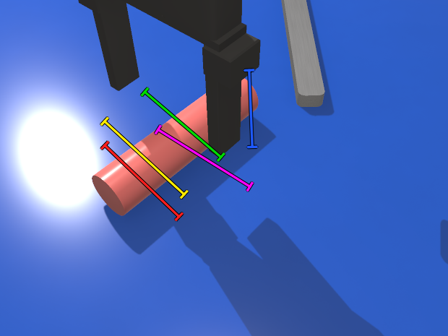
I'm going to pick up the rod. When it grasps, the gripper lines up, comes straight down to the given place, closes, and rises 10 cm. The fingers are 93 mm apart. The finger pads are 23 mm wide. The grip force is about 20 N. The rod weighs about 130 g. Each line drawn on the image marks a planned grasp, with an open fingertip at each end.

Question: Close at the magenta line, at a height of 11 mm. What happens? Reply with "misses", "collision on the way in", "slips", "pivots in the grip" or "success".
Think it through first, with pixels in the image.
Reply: Open fingertips: (158, 129) and (249, 186)
Way in: clear.
The fingers overlap it by 24 mm from their tips.
Width at the pads: 35 mm
Once gripped, the pads press on it head-on.
Weight: about 130 g
Center of mass: (180, 140), 1 mm horizontally from the middle of where it's gripped
The pads can hold that.
Answer: success
